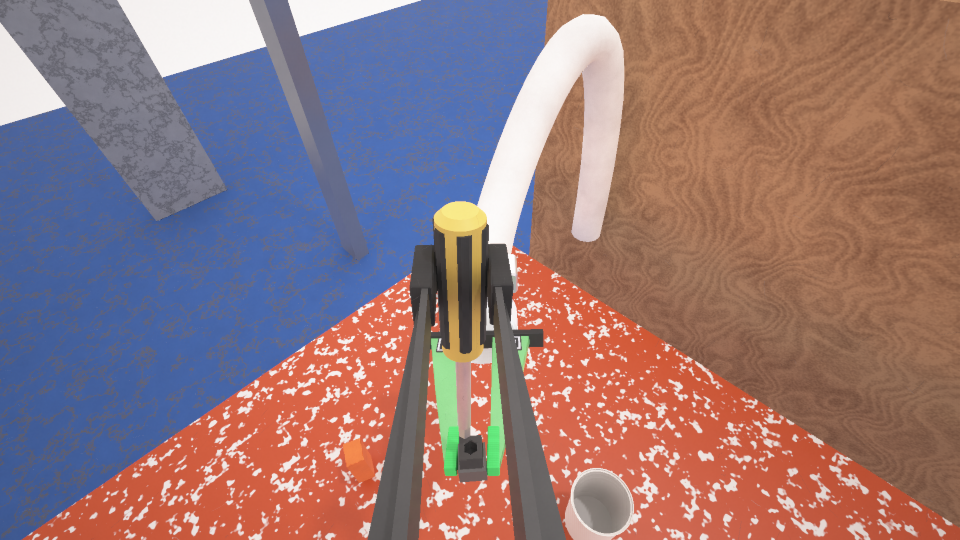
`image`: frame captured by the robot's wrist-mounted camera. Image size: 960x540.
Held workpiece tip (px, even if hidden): [464, 433]
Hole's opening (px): [470, 447]
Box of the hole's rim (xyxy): [464, 440, 476, 453]
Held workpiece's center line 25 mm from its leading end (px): [464, 408]
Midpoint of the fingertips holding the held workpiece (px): [461, 263]
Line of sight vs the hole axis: 29 degrees
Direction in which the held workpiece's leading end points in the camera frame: [-0.01, 0.79, 0.61]
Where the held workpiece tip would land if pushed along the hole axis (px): [465, 439]
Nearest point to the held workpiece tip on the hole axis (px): [469, 441]

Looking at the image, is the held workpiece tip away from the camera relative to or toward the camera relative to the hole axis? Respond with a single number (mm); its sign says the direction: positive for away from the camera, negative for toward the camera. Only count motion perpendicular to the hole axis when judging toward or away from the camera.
5.2

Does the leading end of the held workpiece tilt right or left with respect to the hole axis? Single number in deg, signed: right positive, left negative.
-4

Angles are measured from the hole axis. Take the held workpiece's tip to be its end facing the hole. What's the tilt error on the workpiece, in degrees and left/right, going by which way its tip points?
4° left

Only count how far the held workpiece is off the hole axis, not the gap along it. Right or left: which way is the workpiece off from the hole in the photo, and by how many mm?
Left, 2.2 mm

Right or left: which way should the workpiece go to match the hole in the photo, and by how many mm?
Right, 2.2 mm
